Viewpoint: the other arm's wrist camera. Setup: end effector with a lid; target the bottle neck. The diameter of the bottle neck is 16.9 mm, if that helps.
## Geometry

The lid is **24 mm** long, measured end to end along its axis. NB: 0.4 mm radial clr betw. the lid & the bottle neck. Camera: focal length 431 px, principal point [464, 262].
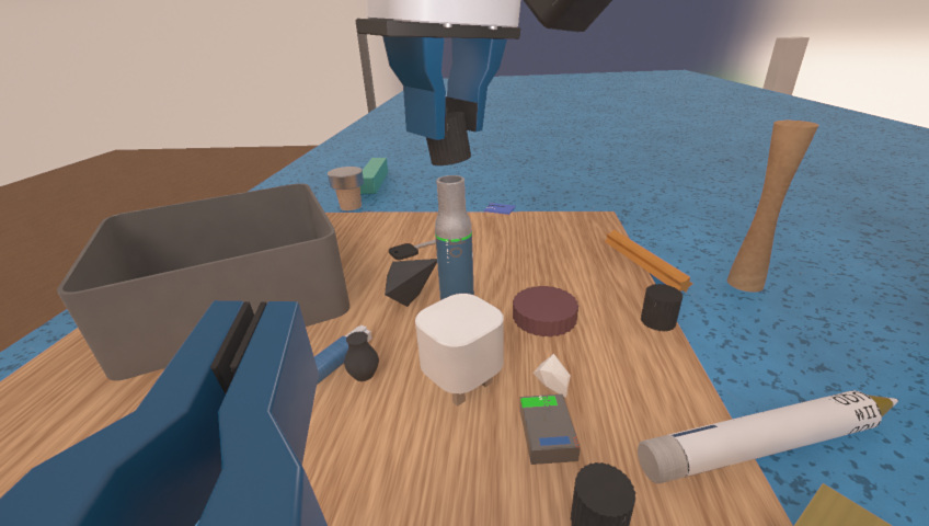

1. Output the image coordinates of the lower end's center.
[451, 159]

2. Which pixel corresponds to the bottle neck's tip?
[450, 179]

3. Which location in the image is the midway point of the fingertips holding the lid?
[445, 130]

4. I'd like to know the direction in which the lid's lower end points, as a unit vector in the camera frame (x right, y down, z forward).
[0.18, 0.87, 0.46]

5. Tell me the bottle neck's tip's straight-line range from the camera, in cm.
26.4 cm

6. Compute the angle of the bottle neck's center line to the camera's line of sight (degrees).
72.5°

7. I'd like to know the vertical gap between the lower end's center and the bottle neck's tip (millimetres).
12.8 mm

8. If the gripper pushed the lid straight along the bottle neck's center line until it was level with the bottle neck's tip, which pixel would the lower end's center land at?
[452, 180]

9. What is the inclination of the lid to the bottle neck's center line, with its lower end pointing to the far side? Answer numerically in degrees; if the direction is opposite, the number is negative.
-1.4

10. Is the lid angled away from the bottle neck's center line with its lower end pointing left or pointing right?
right

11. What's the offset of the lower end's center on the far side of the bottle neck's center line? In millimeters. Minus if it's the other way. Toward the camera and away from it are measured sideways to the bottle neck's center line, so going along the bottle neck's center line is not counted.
-3.2
